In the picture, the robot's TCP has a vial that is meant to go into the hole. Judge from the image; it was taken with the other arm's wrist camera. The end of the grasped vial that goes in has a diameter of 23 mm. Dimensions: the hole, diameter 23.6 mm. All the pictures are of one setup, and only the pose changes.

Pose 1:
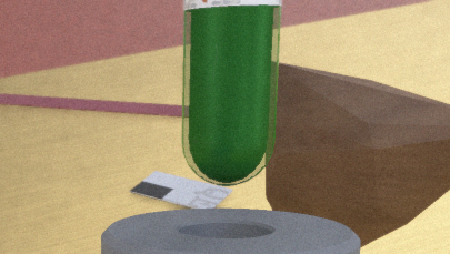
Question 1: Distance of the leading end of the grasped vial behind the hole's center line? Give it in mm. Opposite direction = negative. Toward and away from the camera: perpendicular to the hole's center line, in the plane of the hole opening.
0.0

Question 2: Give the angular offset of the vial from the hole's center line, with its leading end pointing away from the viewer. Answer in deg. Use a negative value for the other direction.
0
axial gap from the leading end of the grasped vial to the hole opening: 11.5 mm

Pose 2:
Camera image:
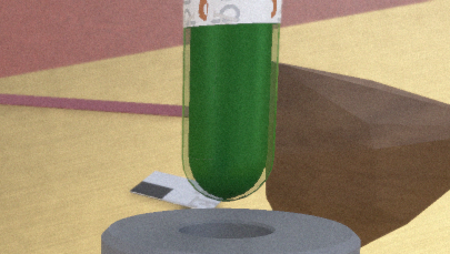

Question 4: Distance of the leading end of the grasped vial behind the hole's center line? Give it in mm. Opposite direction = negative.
0.0

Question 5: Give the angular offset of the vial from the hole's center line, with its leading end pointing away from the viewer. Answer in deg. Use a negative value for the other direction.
0
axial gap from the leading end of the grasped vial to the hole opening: 7.5 mm

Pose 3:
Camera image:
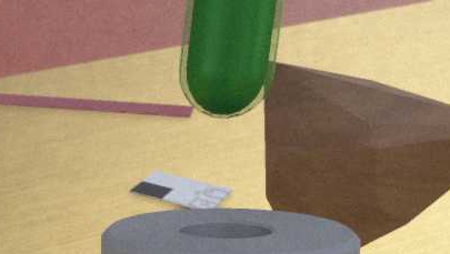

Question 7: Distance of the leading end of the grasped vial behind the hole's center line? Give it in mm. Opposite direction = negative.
-0.6
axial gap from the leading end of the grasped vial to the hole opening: 28.7 mm

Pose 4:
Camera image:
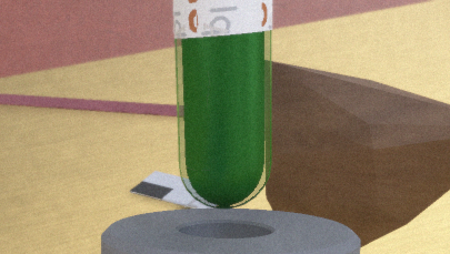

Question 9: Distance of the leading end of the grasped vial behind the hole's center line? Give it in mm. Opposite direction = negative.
-0.1

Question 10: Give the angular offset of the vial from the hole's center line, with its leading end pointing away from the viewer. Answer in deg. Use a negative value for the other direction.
3
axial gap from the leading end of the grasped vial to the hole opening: 5.7 mm

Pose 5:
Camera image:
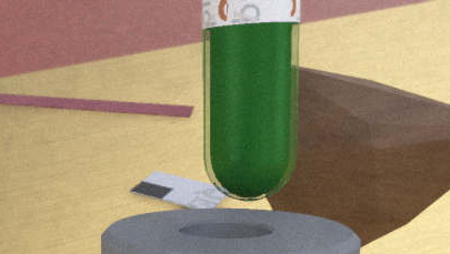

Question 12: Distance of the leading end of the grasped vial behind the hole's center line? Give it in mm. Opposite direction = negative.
2.0

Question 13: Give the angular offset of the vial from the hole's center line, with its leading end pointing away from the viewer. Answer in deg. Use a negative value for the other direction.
-1
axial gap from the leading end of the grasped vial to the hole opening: 7.3 mm

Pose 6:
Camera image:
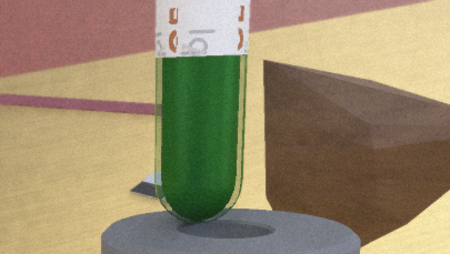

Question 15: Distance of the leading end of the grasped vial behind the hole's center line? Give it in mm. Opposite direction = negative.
5.7

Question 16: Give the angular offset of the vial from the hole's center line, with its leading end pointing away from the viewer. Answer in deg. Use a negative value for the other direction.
0
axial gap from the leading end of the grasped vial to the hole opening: 0.5 mm

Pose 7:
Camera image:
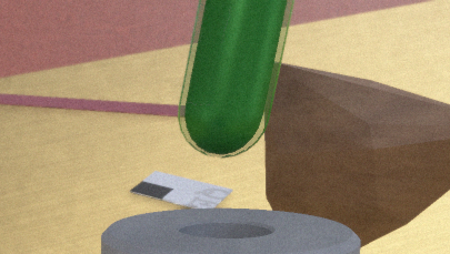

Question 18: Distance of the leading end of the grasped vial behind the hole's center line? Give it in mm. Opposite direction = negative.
2.0

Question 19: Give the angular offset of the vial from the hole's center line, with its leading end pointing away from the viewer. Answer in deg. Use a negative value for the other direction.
-7
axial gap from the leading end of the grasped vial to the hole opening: 18.6 mm

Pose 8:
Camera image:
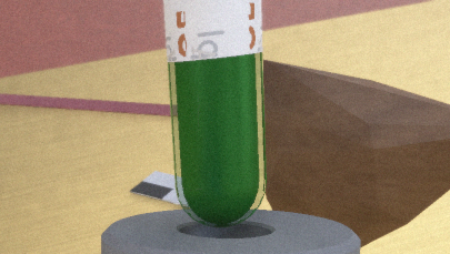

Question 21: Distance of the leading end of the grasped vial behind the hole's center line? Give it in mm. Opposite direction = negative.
1.8

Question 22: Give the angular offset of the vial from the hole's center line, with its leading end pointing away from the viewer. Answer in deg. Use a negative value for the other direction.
2
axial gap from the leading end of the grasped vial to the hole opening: 0.3 mm
